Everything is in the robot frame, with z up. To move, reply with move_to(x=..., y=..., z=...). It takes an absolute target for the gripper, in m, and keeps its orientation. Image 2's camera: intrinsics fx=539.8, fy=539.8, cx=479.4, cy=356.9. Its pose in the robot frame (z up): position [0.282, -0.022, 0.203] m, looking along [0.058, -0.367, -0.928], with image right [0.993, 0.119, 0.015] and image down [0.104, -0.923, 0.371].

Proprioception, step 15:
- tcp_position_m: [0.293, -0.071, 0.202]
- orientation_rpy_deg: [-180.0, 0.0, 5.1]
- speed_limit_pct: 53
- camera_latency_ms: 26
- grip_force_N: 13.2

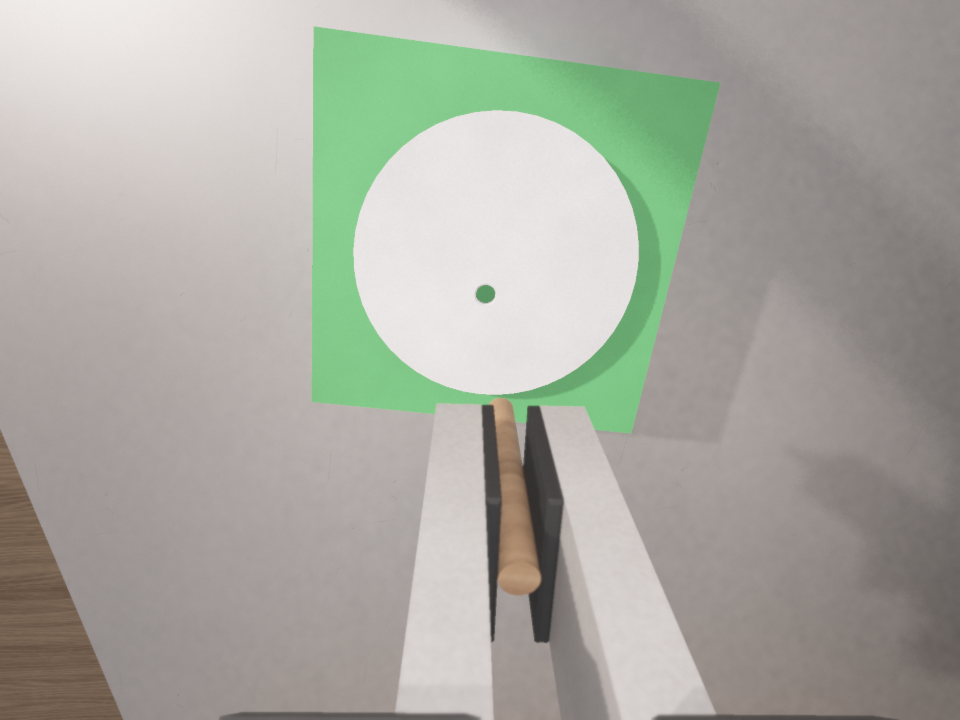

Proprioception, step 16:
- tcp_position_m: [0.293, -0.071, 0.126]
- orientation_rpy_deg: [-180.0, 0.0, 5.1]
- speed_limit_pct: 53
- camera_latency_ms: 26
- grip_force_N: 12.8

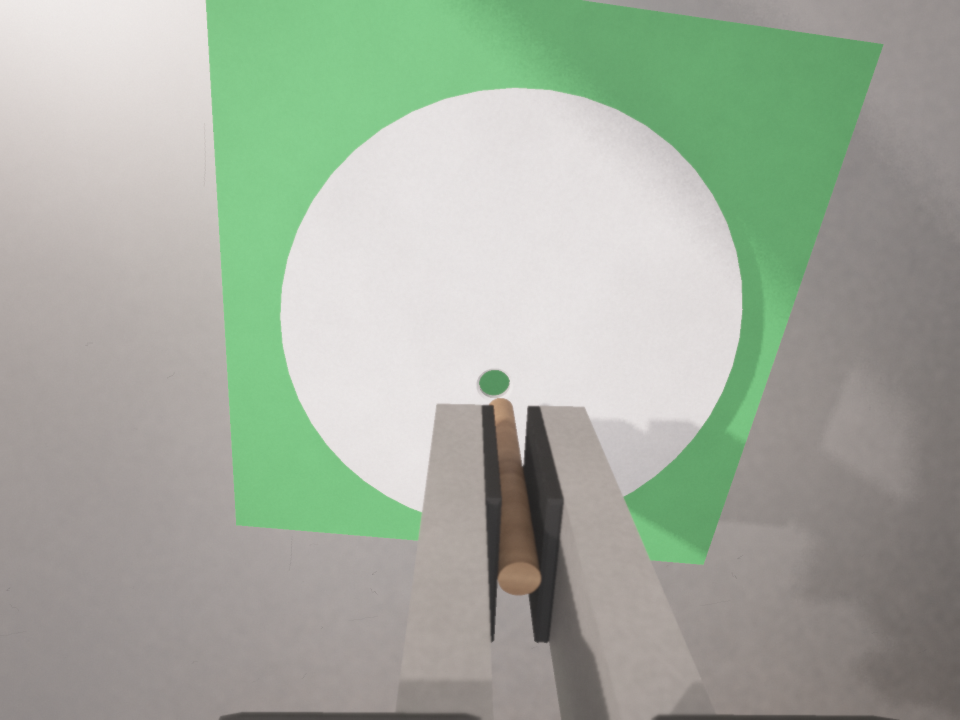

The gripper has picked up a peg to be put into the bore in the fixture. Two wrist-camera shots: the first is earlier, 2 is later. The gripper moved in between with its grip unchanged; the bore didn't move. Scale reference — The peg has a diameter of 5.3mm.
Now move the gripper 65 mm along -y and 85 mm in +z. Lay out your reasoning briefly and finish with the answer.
Now at [0.293, -0.071, 0.126]
Move by [0.000, -0.065, 0.085]
x: 0.293 + 0.000 = 0.293
y: -0.071 - 0.065 = -0.136
z: 0.126 + 0.085 = 0.211
So: move_to(x=0.293, y=-0.136, z=0.211)
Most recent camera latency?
26 ms
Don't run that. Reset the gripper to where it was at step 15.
move_to(x=0.293, y=-0.071, z=0.202)
